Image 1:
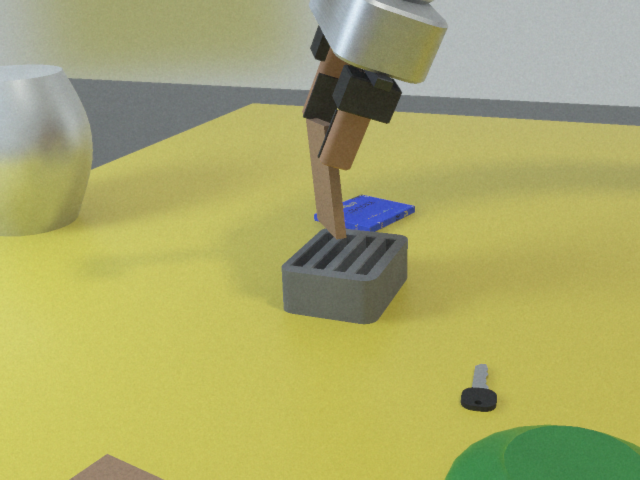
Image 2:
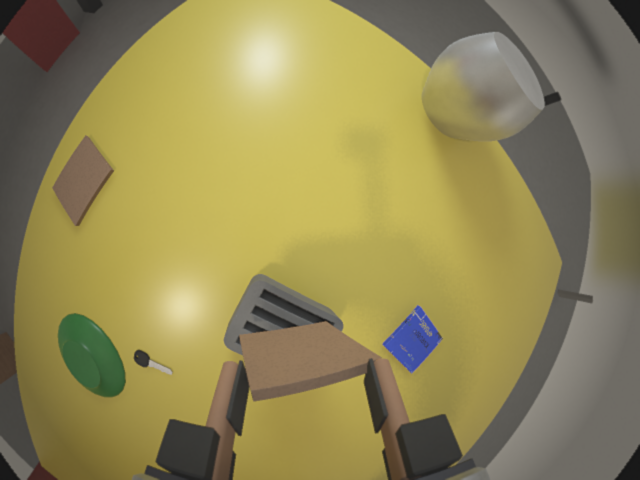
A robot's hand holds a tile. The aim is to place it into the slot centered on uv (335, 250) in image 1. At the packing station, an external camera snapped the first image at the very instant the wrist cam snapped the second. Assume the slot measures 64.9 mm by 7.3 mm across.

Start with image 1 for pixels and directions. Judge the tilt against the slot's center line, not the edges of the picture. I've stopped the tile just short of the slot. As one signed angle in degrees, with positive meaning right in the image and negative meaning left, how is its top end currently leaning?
-5°

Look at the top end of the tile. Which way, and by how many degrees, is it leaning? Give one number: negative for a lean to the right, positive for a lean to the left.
+5°

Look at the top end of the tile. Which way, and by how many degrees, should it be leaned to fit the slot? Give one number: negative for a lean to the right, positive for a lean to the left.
-5°

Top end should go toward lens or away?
toward

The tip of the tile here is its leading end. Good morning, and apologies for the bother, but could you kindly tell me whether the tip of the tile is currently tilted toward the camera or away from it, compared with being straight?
Toward

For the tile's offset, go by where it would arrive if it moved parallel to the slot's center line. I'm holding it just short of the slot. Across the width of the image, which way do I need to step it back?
To the right.

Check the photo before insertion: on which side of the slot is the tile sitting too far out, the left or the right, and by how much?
The left, 3 mm

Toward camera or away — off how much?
7 mm toward the camera.

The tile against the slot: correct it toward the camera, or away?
away

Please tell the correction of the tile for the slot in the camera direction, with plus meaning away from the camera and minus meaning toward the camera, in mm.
+7 mm
